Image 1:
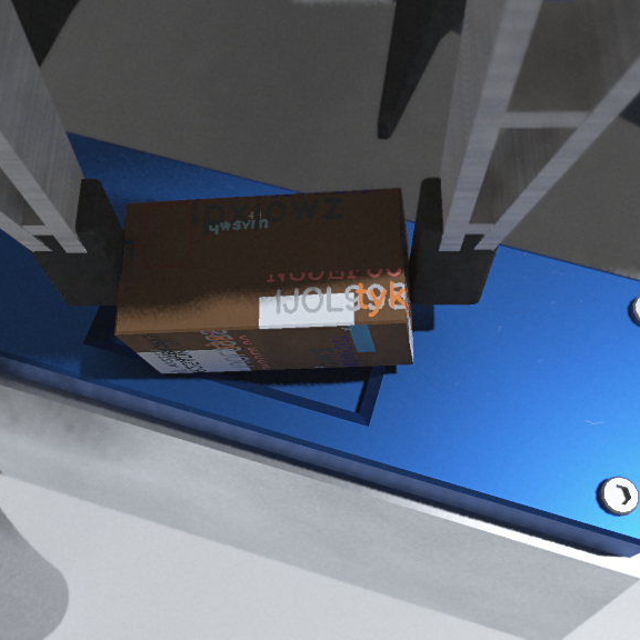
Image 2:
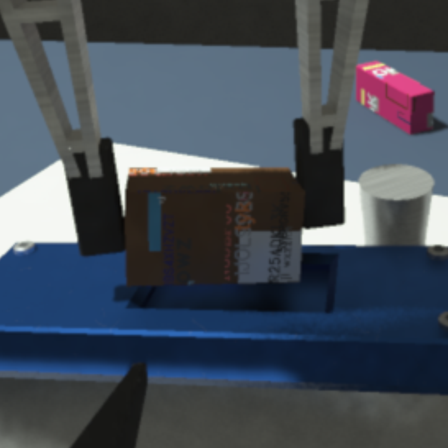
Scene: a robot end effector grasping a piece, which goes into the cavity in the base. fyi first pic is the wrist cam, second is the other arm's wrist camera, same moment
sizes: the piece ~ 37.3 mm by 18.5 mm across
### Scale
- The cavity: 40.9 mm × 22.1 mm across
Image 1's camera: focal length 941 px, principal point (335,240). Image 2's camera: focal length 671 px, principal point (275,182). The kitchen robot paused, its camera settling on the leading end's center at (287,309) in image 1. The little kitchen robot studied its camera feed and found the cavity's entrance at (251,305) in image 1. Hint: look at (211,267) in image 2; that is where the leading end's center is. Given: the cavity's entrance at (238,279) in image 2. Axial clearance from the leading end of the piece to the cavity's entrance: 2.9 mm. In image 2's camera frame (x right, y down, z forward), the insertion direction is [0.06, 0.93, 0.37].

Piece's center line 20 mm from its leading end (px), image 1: (261,262)
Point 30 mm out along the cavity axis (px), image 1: (230,215)
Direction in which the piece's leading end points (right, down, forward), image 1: [0.12, 0.37, 0.92]
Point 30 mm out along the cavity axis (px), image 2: (227,156)
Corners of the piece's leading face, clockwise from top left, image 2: (130,253), (284,250), (299,282), (126,287)
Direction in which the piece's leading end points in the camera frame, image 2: [-0.05, 0.96, 0.29]
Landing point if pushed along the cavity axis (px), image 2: (212,278)
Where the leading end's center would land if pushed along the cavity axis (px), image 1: (288,316)

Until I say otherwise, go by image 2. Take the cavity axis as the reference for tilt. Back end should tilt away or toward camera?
toward

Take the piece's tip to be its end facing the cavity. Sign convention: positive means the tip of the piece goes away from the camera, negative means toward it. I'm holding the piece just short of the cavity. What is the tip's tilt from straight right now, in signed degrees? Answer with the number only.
-4

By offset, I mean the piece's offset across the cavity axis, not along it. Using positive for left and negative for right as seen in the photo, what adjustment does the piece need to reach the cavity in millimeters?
-5.8 mm

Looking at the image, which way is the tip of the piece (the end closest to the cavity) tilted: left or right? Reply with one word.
left

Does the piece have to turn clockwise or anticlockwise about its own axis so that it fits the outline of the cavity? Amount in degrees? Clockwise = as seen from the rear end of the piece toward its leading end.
Clockwise, 17 deg

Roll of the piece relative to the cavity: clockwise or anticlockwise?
Anticlockwise

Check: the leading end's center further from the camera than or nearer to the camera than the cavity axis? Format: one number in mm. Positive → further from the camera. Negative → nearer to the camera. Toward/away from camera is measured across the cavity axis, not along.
1.5

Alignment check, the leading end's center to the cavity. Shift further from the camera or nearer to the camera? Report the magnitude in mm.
Nearer, 1.5 mm
